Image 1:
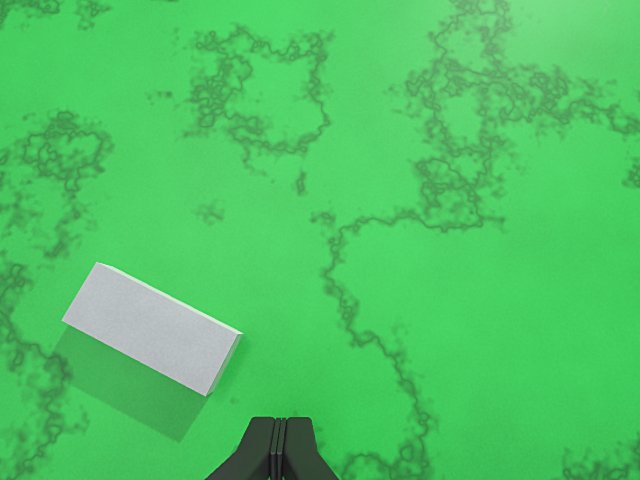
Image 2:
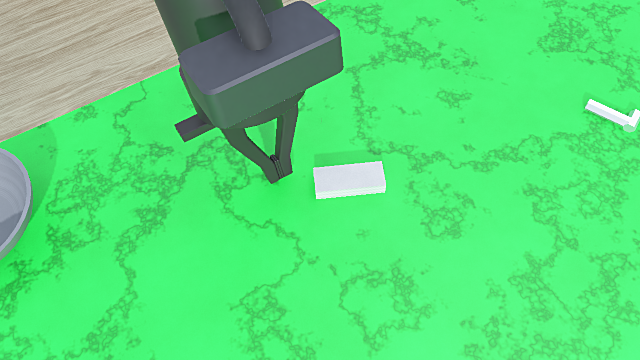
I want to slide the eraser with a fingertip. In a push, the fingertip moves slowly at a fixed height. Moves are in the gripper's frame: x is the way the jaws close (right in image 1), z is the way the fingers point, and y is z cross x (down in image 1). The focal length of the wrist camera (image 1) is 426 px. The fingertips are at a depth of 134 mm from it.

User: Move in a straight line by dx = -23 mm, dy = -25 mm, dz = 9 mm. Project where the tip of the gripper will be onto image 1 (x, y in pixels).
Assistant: (213, 342)

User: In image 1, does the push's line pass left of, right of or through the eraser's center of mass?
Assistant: Right of it

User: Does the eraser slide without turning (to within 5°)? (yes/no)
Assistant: no

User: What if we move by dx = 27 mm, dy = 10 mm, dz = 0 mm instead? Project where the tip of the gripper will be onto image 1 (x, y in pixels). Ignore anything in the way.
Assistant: (365, 459)

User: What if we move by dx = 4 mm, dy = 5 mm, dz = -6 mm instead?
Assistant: (292, 458)
